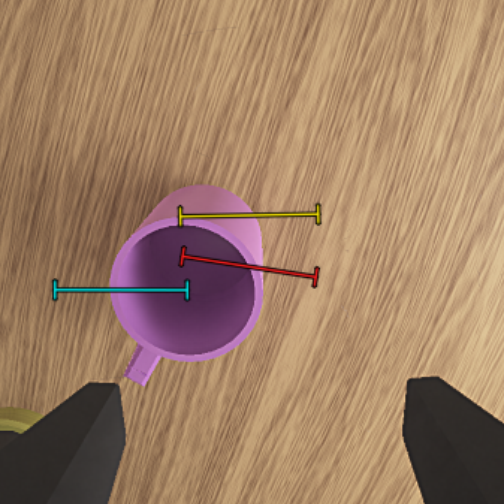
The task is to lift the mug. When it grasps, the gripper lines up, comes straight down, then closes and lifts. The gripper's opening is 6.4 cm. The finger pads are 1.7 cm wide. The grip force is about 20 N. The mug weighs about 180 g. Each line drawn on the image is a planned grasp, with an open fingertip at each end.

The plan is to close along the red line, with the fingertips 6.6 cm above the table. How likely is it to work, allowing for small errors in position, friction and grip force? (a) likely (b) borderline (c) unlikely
a
